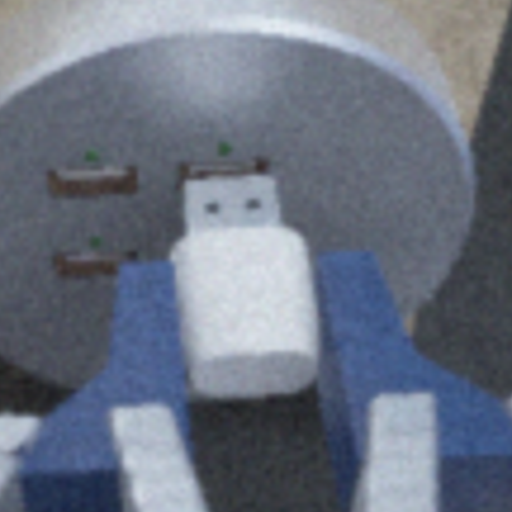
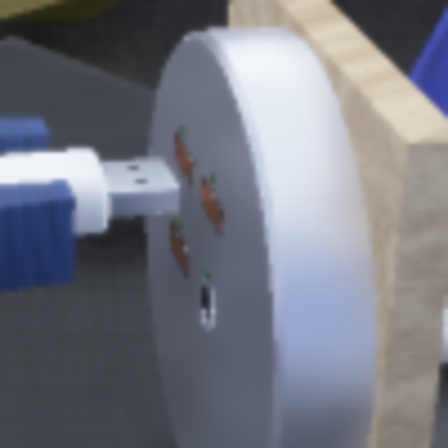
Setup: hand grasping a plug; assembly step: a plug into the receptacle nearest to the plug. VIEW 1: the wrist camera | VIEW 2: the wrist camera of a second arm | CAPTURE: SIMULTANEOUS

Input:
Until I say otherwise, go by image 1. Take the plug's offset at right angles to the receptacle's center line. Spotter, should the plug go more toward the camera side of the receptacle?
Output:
No
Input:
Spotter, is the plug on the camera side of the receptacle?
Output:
Yes
